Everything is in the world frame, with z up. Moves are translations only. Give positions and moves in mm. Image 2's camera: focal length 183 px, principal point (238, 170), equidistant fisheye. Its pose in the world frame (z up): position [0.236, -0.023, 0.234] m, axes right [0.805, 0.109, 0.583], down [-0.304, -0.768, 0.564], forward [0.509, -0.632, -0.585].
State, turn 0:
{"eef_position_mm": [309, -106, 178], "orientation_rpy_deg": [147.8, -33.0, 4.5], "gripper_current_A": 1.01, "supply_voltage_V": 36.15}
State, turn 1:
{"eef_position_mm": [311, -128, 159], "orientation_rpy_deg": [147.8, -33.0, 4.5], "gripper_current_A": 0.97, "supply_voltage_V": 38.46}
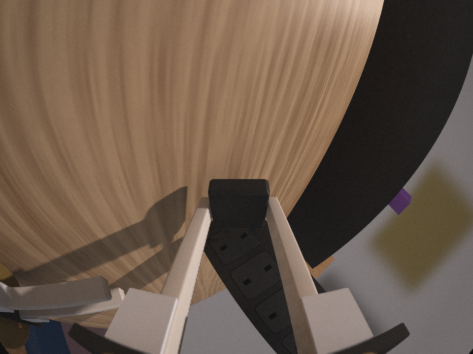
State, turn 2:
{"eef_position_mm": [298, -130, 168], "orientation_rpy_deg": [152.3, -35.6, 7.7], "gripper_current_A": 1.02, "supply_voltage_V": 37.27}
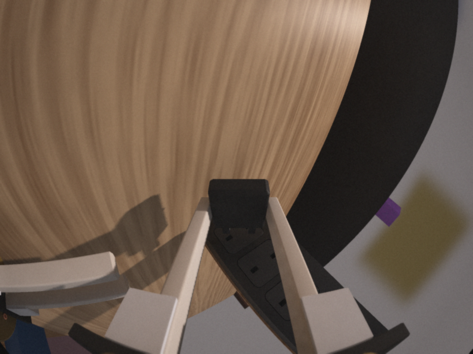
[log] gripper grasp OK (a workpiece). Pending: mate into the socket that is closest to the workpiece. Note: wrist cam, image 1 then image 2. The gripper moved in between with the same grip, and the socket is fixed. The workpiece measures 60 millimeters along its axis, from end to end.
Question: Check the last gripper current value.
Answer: 1.02 A
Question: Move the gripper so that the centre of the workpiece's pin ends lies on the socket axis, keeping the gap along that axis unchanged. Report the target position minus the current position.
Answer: [2, 0, -4]
